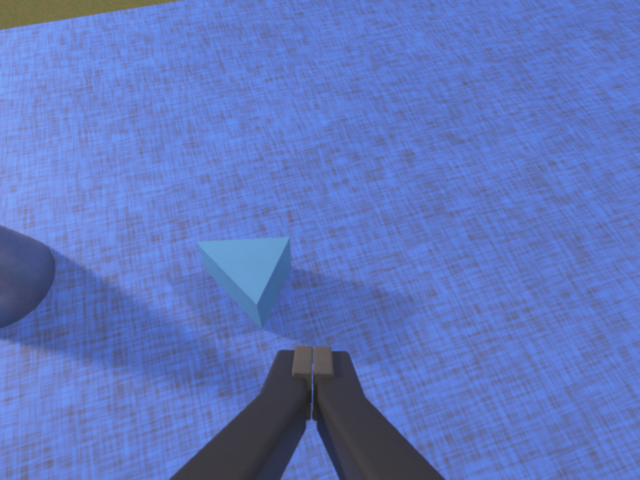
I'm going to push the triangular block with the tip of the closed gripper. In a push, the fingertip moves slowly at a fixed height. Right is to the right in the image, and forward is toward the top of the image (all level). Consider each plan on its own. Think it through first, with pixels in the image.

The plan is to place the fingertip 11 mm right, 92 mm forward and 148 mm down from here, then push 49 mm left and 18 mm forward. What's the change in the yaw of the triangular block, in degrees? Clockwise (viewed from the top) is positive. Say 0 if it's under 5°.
Center of mass: (250, 275)
Path: (328, 296) to (258, 271)
Looking along the push, its line passes 1 mm right of the center of mass.
That leaves almost no lever to turn it.
Answer: 0

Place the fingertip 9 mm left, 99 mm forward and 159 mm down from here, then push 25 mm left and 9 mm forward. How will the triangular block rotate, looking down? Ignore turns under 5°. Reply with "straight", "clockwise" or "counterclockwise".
Center of mass: (250, 275)
Path: (299, 294) to (265, 281)
The line of the push goes through the center of mass.
That leaves almost no lever to turn it.
Answer: straight
